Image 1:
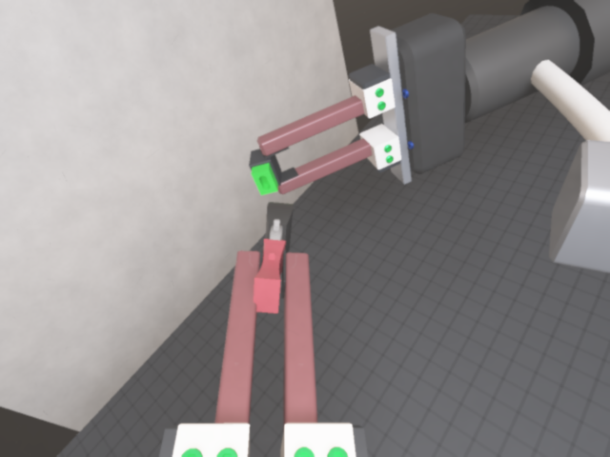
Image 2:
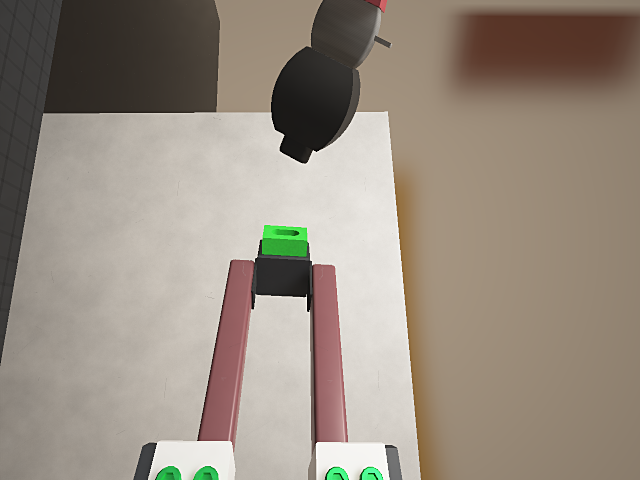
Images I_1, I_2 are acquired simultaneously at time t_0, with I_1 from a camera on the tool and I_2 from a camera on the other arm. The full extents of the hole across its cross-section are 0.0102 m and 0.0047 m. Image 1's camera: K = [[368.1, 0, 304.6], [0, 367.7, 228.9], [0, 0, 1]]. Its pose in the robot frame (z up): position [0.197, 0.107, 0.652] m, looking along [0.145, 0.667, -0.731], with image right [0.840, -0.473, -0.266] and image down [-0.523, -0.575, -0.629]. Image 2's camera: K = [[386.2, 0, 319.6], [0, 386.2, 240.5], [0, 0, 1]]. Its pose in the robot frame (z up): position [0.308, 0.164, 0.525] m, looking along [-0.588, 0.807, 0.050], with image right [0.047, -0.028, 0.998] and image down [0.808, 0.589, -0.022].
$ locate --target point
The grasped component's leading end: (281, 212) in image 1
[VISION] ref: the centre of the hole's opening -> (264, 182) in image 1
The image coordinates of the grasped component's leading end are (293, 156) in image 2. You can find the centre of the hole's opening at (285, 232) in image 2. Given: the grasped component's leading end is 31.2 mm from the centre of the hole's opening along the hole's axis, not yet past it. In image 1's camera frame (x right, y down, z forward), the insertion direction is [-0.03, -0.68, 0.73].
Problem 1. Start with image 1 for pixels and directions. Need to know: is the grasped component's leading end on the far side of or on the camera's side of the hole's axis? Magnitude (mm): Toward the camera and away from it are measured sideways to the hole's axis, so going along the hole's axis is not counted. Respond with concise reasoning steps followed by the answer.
Image 1: tip at (281, 212), hole at (264, 182)
Image 2: tip at (293, 156), hole at (285, 232)
Let g be the gap along the axis, d the offset away from image 1's camera, and s the offset to the right in image 1
s ≈ 9.9 mm
In image 1 it looks 14.3 mm out along the axis: 0.59 g + 0.81 d - 0.03 s = 14.3
In image 2 it looks 23.1 mm out along the axis: 0.89 g + 0.16 d - 0.42 s = 23.1
Solving: g = 31.5 mm, d = -4.9 mm
=> 4.9 mm to the camera's side
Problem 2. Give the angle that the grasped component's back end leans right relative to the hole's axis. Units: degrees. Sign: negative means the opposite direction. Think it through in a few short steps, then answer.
Tip at (281, 212)
50 mm back along its center line: (272, 262)
If it were straight, that would be at (279, 291)
The difference has a component of 8.7 px left
At about 2.5 px/mm, that's 8.7 / 2.5 = 3.5 mm
Its back end leans asin(3.5 / 50) = 4° that way, so its tip points right
=> -4
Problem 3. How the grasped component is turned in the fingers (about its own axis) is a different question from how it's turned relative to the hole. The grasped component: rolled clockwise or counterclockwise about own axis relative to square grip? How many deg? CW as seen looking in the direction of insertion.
1° clockwise
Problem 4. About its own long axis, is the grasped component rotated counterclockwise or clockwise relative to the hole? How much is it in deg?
22° clockwise
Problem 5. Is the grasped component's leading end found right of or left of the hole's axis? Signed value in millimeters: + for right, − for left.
9.9
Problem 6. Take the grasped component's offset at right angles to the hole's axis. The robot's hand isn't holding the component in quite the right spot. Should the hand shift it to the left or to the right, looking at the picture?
It should shift it to the left.
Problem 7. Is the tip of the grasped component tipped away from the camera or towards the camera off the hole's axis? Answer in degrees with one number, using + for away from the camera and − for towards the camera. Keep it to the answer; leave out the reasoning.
18
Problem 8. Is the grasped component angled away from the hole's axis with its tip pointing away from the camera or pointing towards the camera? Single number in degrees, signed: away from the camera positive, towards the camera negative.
18
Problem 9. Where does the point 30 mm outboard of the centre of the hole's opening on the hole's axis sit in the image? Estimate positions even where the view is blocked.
(261, 216)
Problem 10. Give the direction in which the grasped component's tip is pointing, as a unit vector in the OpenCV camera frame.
[0.01, -0.43, 0.90]
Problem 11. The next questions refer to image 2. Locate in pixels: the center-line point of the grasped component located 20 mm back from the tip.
(319, 92)
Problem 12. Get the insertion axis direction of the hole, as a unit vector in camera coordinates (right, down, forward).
[-0.10, 0.88, 0.46]
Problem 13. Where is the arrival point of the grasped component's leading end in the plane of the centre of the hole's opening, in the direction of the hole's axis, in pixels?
(286, 247)
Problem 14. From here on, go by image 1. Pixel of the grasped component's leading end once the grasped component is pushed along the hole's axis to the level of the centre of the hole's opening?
(282, 177)
